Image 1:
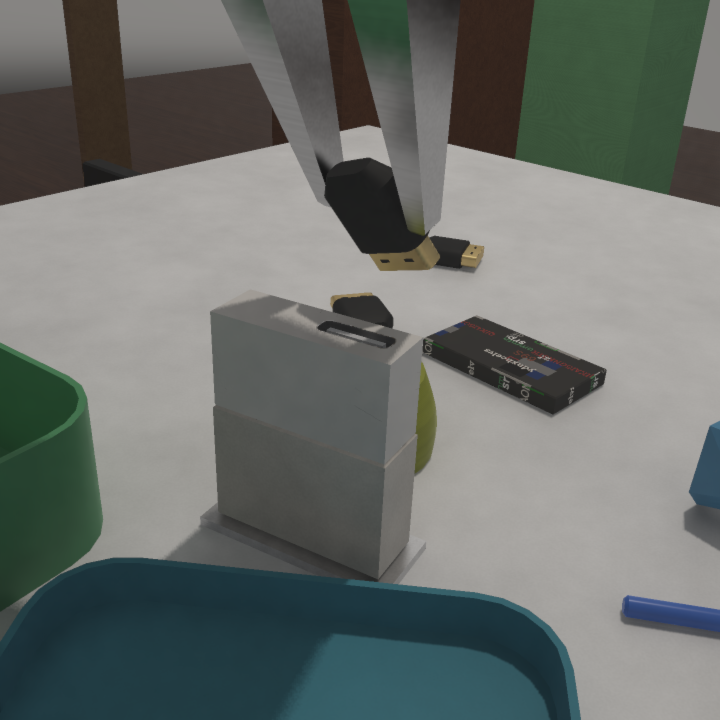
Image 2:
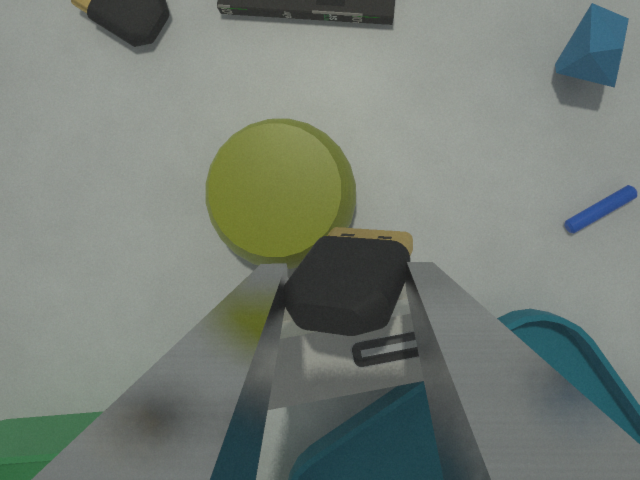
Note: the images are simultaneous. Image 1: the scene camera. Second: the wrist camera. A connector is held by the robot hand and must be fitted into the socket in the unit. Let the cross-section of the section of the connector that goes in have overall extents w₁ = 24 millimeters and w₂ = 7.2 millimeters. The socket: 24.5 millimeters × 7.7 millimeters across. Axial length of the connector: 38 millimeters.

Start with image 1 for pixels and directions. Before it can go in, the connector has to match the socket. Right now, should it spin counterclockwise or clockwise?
counterclockwise
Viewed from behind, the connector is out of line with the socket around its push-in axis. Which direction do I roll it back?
Counterclockwise
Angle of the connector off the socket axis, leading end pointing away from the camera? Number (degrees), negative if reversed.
12
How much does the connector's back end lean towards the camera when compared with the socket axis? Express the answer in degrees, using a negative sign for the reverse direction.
12
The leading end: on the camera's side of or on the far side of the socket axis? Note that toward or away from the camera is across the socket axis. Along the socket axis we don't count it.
far side
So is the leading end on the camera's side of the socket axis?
no
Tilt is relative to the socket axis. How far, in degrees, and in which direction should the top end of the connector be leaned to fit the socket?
32° to the right
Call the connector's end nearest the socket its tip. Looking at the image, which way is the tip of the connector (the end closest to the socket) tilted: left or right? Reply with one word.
right
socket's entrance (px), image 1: (356, 334)
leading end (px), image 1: (409, 263)
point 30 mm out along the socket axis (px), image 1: (359, 238)
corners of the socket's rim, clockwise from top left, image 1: (314, 328), (327, 319), (398, 339), (386, 349)
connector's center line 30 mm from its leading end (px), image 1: (362, 189)
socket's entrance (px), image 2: (392, 348)
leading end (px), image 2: (371, 240)
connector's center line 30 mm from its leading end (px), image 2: (337, 299)
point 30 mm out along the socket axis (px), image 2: (402, 373)
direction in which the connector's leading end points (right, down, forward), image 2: [0.34, -0.47, 0.81]
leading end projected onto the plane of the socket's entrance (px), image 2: (369, 239)
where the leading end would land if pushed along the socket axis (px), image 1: (406, 295)
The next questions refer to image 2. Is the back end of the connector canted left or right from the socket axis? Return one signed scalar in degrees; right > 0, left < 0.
-18
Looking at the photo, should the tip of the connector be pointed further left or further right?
It should be pointed further left.
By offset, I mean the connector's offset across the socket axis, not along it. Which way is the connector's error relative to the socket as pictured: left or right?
Left
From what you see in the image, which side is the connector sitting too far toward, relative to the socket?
The left
